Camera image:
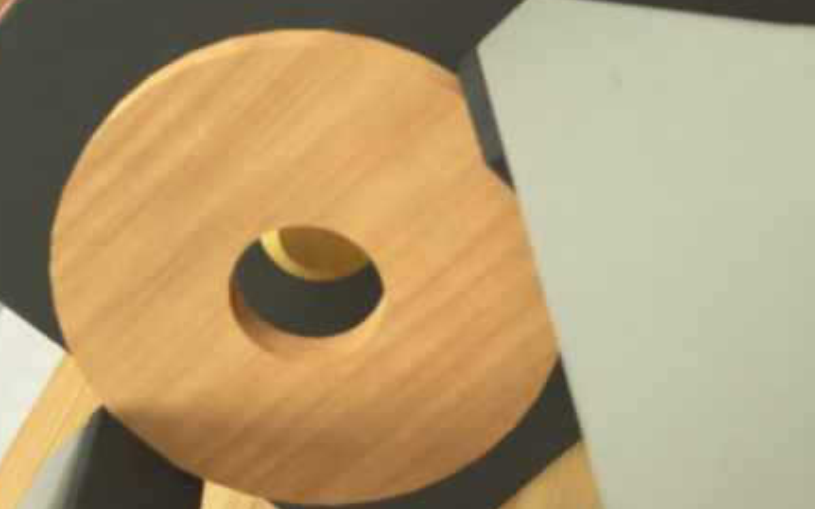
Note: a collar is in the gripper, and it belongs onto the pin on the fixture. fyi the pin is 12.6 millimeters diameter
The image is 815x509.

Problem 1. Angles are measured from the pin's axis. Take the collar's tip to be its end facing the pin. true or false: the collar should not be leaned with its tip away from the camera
false

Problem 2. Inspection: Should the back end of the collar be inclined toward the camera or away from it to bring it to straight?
The back end should be inclined 2° toward the camera.

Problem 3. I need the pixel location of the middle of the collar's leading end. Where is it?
[311, 272]

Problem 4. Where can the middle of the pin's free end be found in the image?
[321, 231]

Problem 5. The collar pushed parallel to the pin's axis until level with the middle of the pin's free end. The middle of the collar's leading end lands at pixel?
[312, 234]

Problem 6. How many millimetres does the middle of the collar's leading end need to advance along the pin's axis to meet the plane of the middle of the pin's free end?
8.6 mm

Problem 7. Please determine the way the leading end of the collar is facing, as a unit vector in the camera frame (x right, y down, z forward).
[0.08, -0.47, 0.88]

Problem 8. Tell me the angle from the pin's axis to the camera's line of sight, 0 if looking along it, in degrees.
24°

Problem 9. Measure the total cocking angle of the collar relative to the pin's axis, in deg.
5°
